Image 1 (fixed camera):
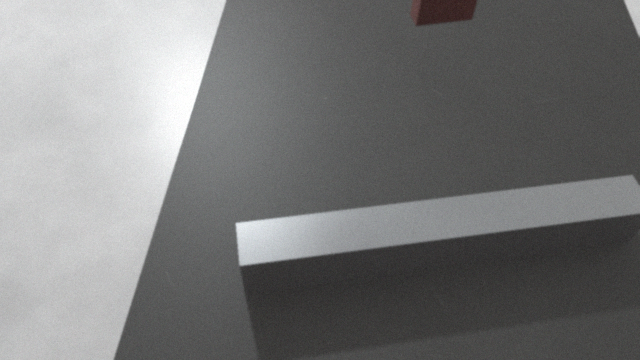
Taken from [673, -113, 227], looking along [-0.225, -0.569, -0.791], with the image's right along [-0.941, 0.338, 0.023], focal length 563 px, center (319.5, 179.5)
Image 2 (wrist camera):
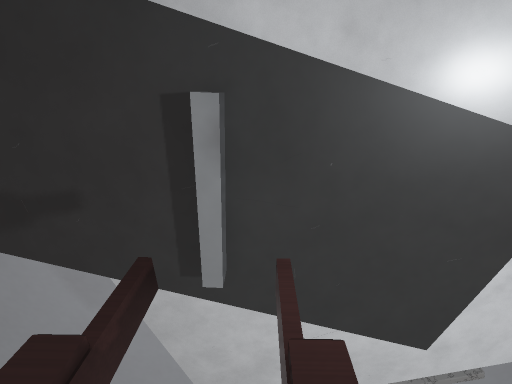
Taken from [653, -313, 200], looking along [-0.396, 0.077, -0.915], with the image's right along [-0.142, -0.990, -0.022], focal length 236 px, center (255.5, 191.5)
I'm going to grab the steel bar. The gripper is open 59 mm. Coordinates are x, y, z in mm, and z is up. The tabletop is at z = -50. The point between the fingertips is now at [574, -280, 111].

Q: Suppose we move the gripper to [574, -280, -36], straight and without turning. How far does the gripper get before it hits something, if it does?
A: About 131 mm
